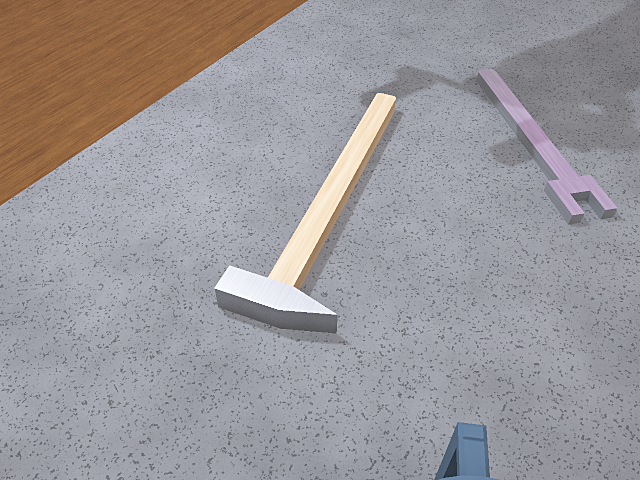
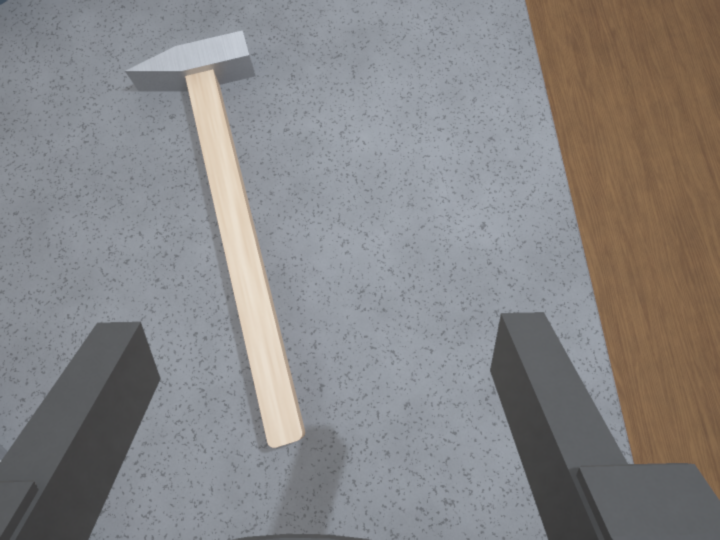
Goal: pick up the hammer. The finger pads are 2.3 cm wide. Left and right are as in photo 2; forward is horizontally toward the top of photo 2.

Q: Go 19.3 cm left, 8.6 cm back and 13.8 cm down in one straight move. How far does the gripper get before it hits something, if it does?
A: About 23.2 cm
